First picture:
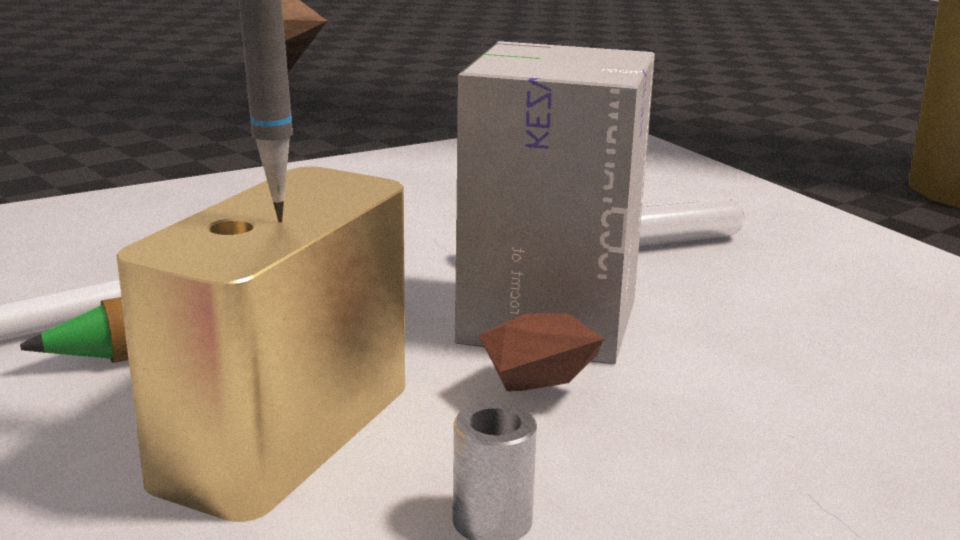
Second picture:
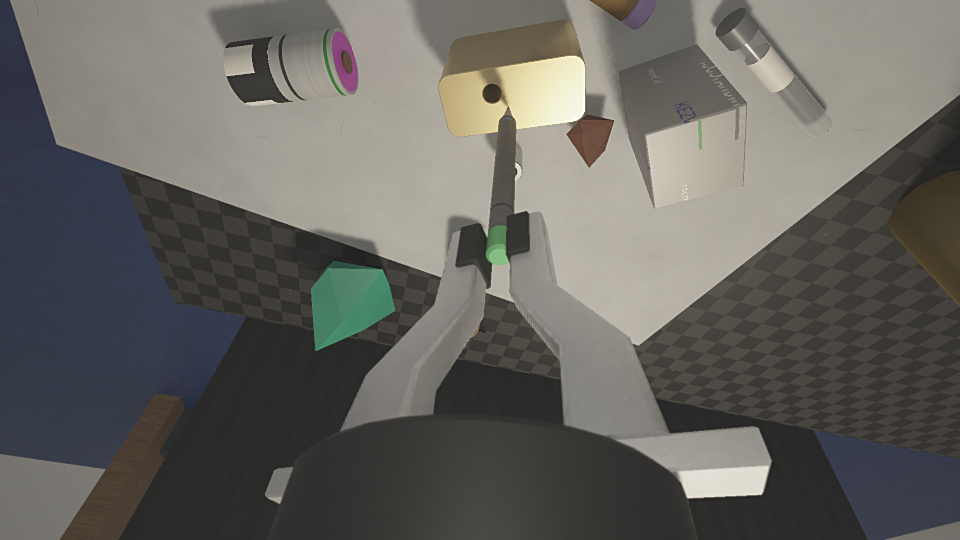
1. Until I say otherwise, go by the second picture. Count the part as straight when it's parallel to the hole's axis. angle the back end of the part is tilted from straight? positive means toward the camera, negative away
+2°
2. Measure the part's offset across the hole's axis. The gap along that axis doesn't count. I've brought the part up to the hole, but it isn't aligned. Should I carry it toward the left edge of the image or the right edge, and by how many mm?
The left edge, 8 mm
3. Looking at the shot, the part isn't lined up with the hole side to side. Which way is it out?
Right
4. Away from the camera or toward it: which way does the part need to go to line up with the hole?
toward
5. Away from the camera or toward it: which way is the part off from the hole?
away
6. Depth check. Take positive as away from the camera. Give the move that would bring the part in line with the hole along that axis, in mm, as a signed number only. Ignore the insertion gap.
-6
